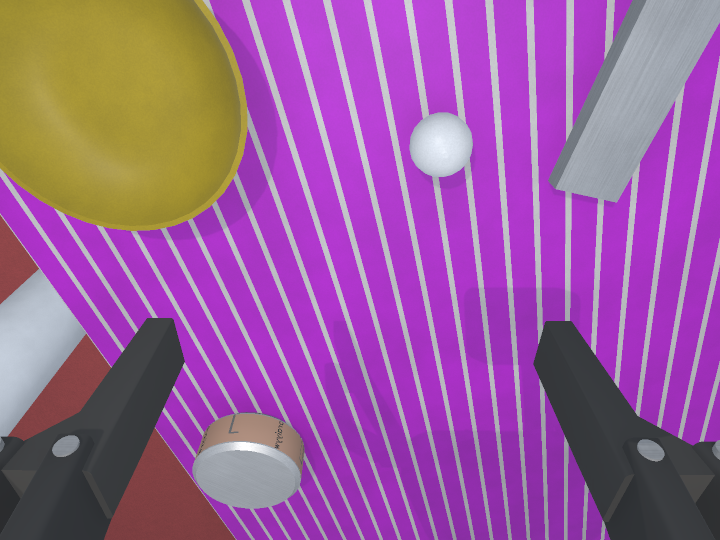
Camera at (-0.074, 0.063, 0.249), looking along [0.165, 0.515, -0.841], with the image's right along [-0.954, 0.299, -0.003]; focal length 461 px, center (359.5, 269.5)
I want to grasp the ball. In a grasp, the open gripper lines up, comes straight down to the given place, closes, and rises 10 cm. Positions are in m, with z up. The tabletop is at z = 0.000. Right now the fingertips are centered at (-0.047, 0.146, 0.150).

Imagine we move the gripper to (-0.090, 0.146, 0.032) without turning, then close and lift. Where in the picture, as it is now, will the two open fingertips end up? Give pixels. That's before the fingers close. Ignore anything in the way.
(338, 156) and (549, 158)

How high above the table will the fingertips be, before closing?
0.032 m

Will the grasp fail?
Yes.

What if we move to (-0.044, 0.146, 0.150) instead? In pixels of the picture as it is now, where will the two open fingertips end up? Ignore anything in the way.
(166, 342) and (524, 345)

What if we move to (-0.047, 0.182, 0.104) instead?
(261, 327) and (510, 329)

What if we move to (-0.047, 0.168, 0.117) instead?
(239, 323) and (515, 325)

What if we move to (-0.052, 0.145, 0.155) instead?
(186, 344) and (561, 347)

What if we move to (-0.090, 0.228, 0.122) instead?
(392, 416) and (641, 418)

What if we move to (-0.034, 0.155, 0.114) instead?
(189, 299) and (470, 301)

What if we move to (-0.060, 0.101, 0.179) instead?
(58, 250) and (639, 255)

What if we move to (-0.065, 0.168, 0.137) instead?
(275, 349) and (588, 351)
